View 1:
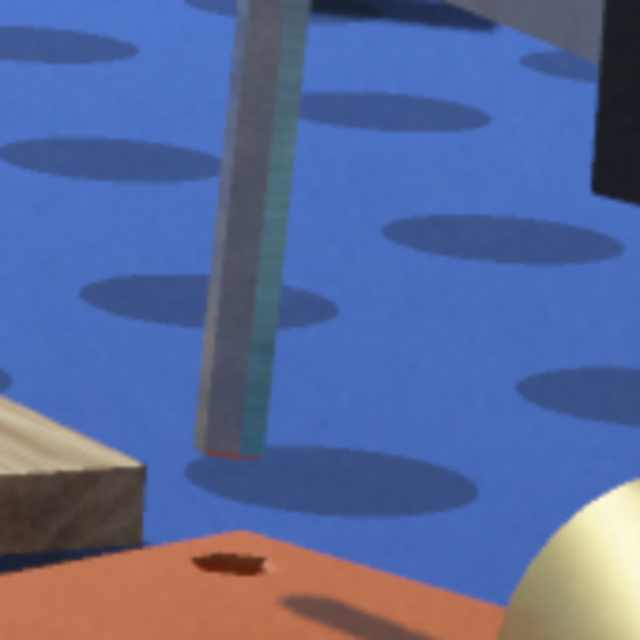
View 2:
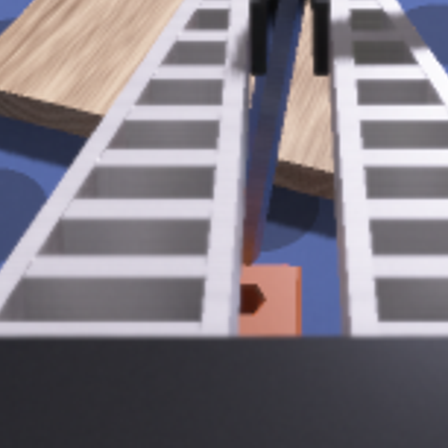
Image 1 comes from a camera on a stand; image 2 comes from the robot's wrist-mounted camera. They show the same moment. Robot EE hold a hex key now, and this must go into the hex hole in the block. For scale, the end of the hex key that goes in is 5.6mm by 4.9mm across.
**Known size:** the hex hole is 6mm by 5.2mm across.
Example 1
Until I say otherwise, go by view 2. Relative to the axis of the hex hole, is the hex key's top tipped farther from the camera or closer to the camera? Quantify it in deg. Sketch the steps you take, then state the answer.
Leading end at (242, 255)
30 mm back along its center line: (269, 100)
If it were straight, that would be at (246, 105)
The difference has a component of 7.8 px farther from the camera
At about 4.27 px/mm, that's 7.8 / 4.27 = 1.8 mm
Its top leans asin(1.8 / 30) = 3° that way, so its leading end points closer to the camera
Final answer: Farther, 3°
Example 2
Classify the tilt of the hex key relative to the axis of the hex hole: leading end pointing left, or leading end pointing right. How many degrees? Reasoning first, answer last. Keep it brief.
Leading end at (242, 255)
30 mm back along its center line: (269, 100)
If it were straight, that would be at (246, 105)
The difference has a component of 23.6 px right
At about 6.55 px/mm, that's 23.6 / 6.55 = 3.6 mm
Its top leans asin(3.6 / 30) = 7° that way, so its leading end points left
Final answer: Left, 7°
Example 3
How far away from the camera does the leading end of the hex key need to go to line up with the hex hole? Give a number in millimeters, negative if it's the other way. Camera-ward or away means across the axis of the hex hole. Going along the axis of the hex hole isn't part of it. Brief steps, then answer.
View 2: leading end at (242, 255), hex hole at (244, 299)
View 1: leading end at (227, 455), hex hole at (234, 564)
Let g be the gap along the axis, d the offset away from view 2's camera, and s the offset to the right in view 2
s ≈ -0.7 mm
In view 2 it looks 6.4 mm out along the axis: 0.67 g + 0.74 d = 6.4
In view 1 it looks 8.3 mm out along the axis: 0.97 g + 0.16 d + 0.19 s = 8.3
Solving: g = 8.5 mm, d = 0.9 mm
Final answer: -0.9
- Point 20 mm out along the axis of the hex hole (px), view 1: (252, 310)
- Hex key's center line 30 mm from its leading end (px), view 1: (267, 64)
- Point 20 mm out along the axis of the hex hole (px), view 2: (247, 205)
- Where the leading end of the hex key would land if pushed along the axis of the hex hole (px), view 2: (240, 294)
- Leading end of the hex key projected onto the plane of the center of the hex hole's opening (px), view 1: (220, 563)
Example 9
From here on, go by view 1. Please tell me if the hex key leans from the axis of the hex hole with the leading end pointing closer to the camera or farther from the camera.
Closer
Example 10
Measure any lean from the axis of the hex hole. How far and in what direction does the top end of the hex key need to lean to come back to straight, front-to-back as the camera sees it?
7° toward the camera
